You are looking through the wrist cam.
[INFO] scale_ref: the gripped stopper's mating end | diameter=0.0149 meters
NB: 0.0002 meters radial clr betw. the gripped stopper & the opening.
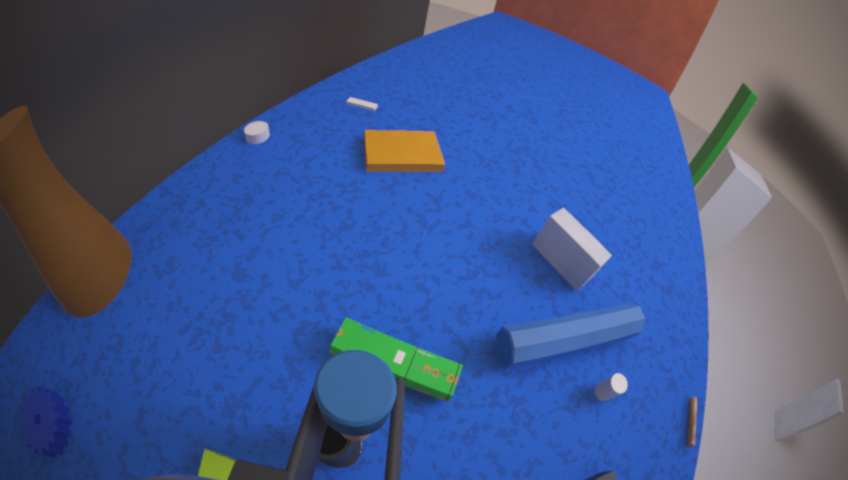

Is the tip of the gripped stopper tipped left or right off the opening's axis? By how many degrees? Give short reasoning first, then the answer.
Tip at [355, 422]
30 mm back along its center line: [355, 400]
If it were straight, that would be at [353, 409]
The difference has a component of 1.3 px right
At about 3.56 px/mm, that's 1.3 / 3.56 = 0.4 mm
Its back end leans asin(0.4 / 30) = 1° that way, so its tip points left
Answer: left, 1 degree
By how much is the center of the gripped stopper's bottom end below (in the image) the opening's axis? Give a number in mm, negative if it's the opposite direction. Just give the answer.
-5.3
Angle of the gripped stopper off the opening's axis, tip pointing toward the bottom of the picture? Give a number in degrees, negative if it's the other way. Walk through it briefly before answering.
Tip at [355, 422]
30 mm back along its center line: [355, 400]
If it were straight, that would be at [353, 409]
The difference has a component of 8.7 px toward the top of the picture
At about 3.38 px/mm, that's 8.7 / 3.38 = 2.6 mm
Its back end leans asin(2.6 / 30) = 5° that way, so its tip points toward the bottom of the picture
Answer: +5
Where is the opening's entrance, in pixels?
[327, 434]
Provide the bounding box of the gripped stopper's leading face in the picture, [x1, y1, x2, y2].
[336, 405, 374, 440]
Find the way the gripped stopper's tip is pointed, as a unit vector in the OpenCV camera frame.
[-0.17, 0.68, 0.72]
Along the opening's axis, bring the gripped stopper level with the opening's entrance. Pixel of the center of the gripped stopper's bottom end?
[355, 424]
